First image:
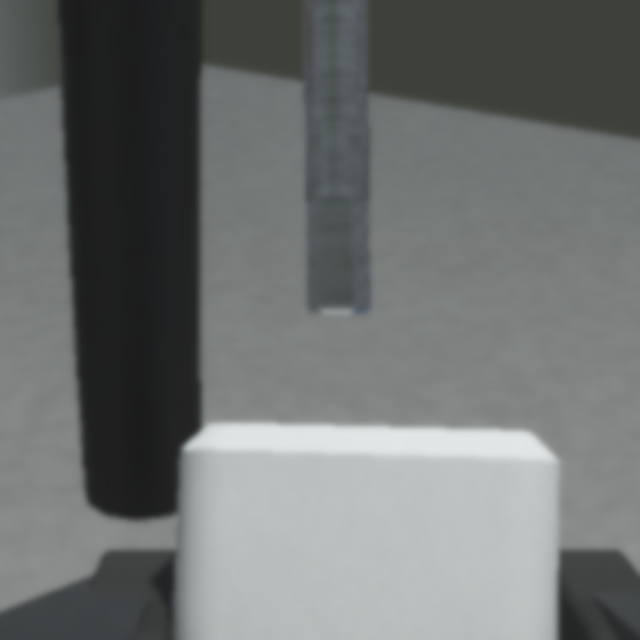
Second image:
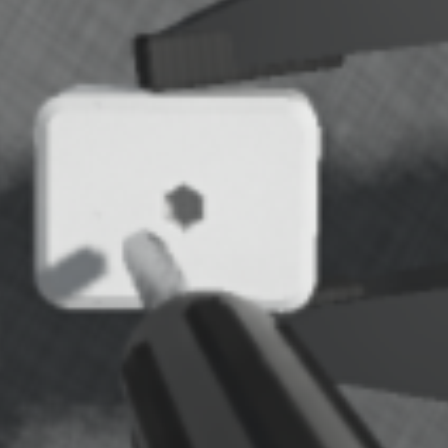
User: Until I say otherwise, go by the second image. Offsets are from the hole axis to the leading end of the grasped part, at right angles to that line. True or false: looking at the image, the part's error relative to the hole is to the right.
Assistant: False
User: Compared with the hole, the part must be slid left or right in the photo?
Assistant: Right
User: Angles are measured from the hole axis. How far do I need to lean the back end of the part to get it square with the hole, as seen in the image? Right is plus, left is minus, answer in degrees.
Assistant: -9°
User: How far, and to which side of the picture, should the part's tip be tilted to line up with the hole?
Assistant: 9° to the right
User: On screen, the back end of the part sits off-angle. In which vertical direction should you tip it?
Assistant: Up
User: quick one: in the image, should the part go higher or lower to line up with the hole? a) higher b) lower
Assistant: a
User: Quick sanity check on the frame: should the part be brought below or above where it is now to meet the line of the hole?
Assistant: Above
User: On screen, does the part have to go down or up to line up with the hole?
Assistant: Up
